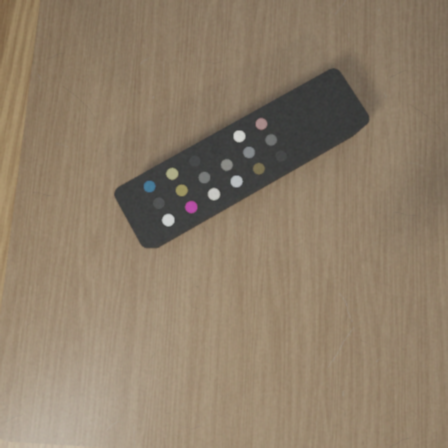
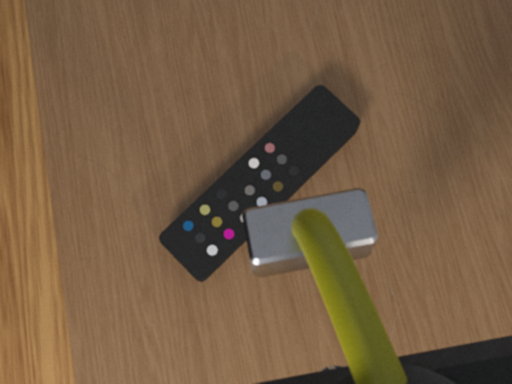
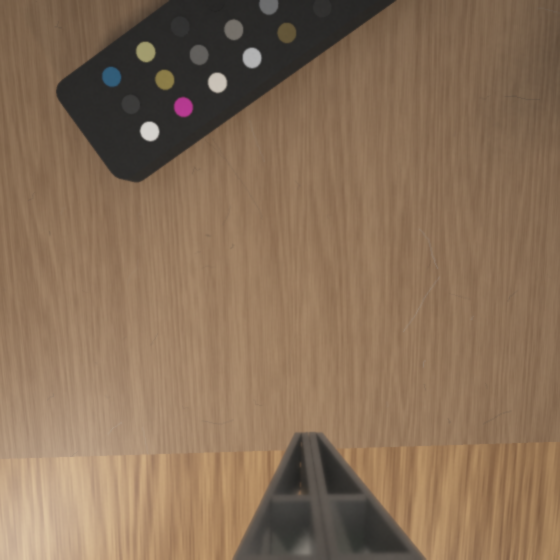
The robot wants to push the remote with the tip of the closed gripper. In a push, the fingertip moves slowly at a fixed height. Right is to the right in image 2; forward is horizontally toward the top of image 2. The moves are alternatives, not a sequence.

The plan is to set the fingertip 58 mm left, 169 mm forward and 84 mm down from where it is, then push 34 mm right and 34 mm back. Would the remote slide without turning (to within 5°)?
No

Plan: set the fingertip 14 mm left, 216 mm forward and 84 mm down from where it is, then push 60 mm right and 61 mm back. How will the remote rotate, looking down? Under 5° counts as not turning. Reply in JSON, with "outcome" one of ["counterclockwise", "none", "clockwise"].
{"outcome": "clockwise"}

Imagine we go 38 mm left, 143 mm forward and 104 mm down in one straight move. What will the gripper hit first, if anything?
The remote

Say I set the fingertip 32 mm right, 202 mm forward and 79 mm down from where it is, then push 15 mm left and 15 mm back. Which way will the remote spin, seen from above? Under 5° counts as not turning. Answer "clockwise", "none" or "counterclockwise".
none

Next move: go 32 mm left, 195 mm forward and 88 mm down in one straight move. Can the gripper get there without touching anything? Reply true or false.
false

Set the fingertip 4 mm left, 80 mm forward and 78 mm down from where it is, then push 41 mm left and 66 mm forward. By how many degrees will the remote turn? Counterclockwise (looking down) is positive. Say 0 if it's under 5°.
0

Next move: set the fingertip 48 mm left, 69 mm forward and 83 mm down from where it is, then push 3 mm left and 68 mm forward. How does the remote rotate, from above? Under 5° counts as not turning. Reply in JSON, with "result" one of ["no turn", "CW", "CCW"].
{"result": "CW"}

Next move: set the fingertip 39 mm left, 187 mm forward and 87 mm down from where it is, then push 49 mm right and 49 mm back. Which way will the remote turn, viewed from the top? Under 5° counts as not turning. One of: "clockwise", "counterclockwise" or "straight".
clockwise

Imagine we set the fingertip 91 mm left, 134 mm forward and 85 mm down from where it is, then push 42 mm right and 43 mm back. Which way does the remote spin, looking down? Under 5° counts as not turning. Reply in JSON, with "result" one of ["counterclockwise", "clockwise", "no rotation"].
{"result": "counterclockwise"}

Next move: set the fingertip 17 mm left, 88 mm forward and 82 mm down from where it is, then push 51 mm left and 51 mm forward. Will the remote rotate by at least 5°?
Yes.

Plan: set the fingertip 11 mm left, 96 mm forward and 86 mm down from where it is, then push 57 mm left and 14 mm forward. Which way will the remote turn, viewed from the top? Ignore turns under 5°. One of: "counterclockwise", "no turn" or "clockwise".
clockwise
